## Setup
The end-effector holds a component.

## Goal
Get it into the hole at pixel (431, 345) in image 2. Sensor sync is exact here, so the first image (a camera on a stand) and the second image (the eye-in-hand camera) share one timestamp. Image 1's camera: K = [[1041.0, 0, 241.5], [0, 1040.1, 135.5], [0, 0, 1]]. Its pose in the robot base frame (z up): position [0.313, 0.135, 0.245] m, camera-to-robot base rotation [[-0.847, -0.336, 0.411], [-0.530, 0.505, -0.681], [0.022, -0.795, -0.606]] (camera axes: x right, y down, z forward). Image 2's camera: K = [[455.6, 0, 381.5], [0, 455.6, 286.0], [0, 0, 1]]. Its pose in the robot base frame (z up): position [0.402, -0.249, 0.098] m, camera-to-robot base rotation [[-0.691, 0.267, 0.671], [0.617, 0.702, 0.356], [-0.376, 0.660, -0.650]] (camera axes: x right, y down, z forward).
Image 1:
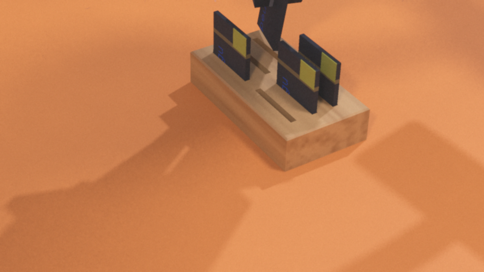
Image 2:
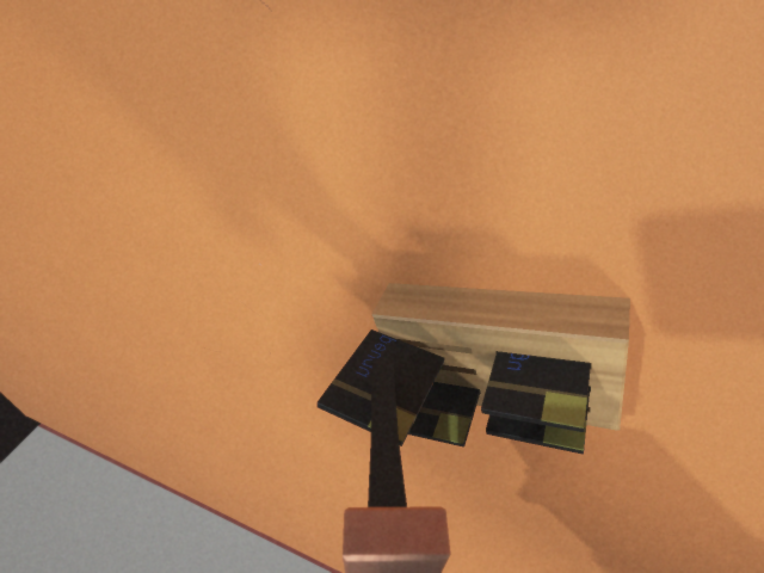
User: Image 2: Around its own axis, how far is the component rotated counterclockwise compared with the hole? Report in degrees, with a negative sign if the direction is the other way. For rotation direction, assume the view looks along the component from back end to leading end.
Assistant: -18

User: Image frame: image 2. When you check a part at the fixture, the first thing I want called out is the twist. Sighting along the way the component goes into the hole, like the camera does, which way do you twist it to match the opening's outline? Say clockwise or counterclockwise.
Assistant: counterclockwise

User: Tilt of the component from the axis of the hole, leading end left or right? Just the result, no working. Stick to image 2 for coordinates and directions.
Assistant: Right

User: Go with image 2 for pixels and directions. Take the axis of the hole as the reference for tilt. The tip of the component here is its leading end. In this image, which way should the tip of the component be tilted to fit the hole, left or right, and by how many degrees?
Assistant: Left, 5 degrees

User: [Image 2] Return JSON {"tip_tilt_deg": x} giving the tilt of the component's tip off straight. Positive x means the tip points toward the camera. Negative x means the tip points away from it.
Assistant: {"tip_tilt_deg": -9}

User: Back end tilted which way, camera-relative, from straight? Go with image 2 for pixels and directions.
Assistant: Toward the camera.
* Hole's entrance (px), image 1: [271, 52]
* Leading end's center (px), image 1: [267, 37]
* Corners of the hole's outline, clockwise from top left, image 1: [252, 39], [257, 37], [291, 65], [285, 67]
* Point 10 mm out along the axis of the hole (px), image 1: [272, 31]
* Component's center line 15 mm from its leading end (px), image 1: [273, 4]
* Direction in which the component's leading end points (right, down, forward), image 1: [-0.16, 0.84, 0.52]
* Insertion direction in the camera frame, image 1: [-0.02, 0.79, 0.61]
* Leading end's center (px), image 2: [407, 345]
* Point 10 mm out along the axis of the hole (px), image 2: [421, 371]
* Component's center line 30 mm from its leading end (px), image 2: [361, 418]
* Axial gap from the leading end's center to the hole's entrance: 2.8 mm
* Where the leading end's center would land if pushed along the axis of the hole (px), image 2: [410, 338]
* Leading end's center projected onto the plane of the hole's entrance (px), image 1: [266, 43]

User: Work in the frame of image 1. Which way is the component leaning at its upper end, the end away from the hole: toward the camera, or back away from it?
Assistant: Back away from it

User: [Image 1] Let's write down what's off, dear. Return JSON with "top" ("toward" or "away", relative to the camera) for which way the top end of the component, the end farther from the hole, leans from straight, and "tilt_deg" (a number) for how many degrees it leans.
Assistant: {"top": "away", "tilt_deg": 6}

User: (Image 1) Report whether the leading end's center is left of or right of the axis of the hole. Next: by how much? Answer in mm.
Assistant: Left, 1.9 mm

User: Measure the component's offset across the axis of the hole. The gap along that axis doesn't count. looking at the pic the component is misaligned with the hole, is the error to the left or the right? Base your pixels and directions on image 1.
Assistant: to the left
